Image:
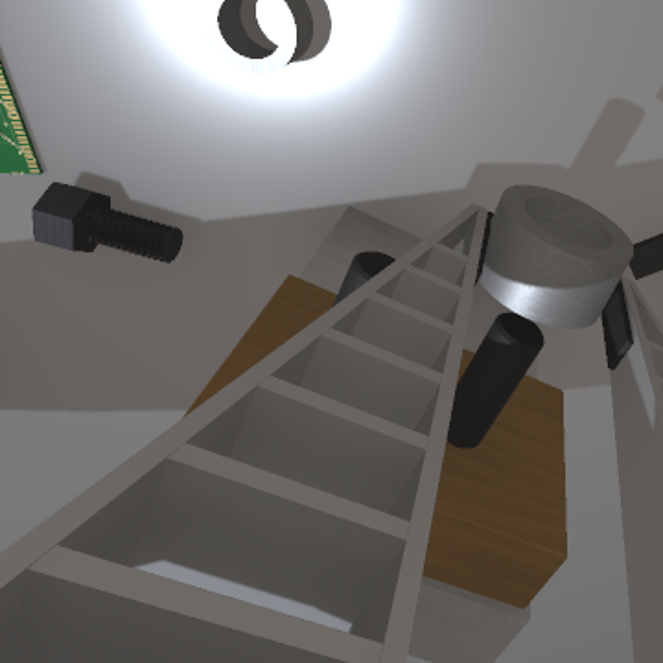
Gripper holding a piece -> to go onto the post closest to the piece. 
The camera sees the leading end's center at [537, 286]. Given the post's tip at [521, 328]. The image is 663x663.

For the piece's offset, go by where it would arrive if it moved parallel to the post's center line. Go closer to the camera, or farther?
Closer.
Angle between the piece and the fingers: 90 degrees
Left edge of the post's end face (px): [501, 315]
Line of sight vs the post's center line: 59 degrees
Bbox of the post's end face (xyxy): [500, 312, 542, 345]

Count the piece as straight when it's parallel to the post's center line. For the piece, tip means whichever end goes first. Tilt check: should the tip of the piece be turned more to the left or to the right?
left

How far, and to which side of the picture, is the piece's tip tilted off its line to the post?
5° to the right
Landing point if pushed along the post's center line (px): [523, 310]
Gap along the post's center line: 7.8 mm
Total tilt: 5 degrees
